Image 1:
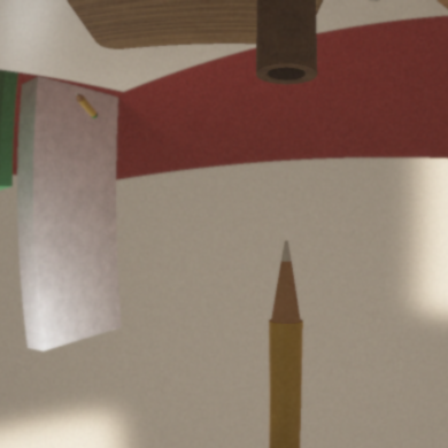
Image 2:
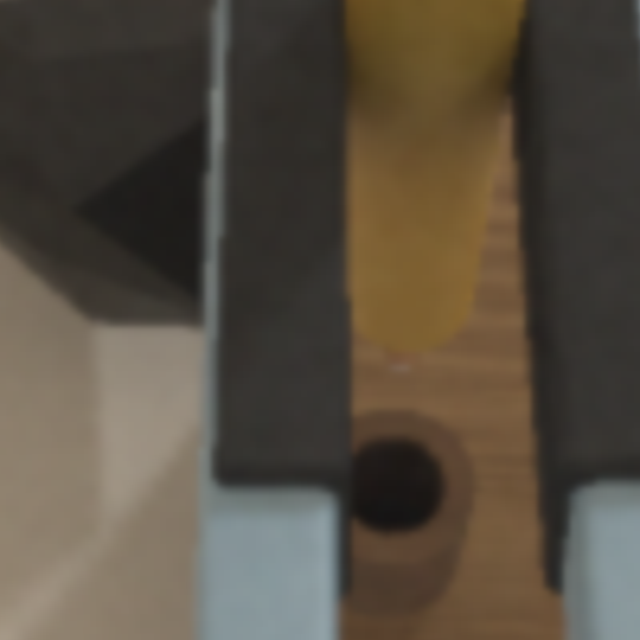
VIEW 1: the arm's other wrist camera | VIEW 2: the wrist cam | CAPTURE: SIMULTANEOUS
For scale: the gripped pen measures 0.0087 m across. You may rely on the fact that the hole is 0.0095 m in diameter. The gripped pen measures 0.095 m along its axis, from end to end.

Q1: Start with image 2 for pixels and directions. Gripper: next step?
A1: It's lined up and straight, so guide it straight in.
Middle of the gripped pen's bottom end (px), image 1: (286, 240)
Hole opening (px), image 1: (286, 74)
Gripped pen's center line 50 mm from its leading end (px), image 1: (284, 430)
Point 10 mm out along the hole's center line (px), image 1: (286, 111)
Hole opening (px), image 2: (392, 485)
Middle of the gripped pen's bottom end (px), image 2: (402, 366)
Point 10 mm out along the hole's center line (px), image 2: (394, 462)
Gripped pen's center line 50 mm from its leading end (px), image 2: (421, 144)
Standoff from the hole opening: 43 mm
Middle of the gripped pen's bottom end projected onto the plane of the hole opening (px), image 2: (392, 482)
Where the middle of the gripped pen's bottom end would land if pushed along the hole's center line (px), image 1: (286, 74)
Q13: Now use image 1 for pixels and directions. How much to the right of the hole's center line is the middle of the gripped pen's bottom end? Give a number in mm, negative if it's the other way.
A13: 0
